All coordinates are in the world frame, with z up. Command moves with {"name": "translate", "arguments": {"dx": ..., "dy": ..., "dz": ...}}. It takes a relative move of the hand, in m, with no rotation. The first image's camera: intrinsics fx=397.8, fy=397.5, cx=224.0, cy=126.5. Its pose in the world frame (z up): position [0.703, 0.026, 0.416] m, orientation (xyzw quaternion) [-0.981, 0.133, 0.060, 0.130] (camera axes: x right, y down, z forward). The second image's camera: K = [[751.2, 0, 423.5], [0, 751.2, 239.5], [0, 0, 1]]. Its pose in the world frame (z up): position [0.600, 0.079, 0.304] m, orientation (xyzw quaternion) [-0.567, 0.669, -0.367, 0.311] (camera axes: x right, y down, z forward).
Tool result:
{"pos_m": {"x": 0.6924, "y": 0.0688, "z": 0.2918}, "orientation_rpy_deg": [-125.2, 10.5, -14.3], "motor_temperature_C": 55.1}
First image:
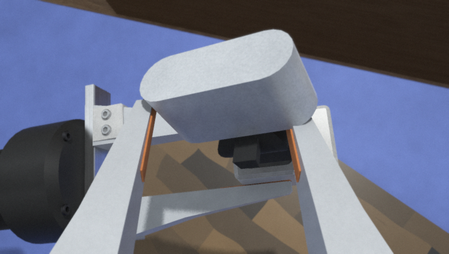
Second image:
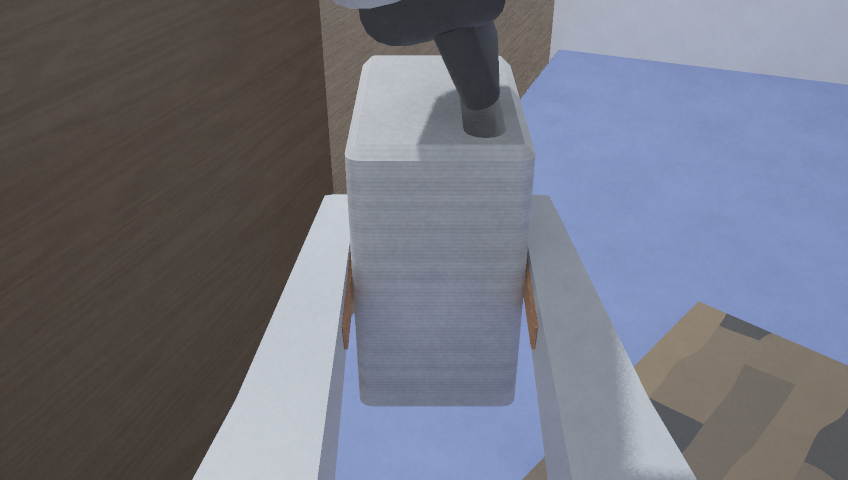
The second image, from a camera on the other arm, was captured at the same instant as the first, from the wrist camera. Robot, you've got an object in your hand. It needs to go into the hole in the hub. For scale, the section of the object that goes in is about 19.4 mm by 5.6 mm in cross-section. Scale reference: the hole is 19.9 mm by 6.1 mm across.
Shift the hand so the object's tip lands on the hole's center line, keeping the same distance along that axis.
{"name": "translate", "arguments": {"dx": -0.0027, "dy": 0.0004, "dz": 0.0000}}
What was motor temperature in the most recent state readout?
55.1 C
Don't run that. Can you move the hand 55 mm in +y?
{"name": "translate", "arguments": {"dx": 0.0000, "dy": 0.0550, "dz": 0.0000}}
